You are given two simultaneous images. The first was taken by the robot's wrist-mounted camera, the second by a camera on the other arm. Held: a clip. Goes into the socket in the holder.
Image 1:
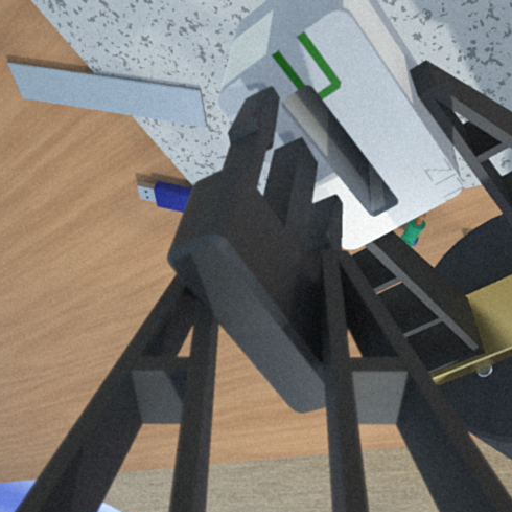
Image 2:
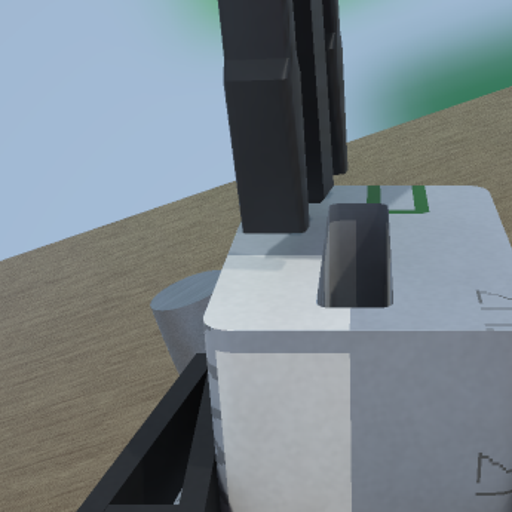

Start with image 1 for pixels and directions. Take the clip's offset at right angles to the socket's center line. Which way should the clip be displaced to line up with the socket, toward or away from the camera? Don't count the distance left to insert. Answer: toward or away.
away
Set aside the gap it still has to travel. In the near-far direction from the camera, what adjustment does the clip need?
Move it farther from the camera.
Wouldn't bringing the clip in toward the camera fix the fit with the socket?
No
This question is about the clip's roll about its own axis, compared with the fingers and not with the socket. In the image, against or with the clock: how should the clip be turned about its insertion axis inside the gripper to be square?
with the clock
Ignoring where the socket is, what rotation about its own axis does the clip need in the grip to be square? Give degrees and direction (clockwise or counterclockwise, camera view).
31° clockwise
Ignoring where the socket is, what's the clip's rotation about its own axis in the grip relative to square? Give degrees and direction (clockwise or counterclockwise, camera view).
31° counterclockwise
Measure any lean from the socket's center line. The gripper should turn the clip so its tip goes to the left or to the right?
So the tip goes to the left.
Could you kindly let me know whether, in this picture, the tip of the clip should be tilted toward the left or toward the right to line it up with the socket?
The tip should be tilted toward the left.
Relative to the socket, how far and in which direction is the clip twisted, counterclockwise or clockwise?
It's twisted 7° clockwise.
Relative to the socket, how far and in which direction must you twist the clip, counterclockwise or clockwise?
Twist it 7° counterclockwise.
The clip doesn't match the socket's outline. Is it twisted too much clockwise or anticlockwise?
clockwise
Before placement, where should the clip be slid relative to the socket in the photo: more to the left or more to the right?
It should be slid more to the right.
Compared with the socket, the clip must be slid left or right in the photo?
Right
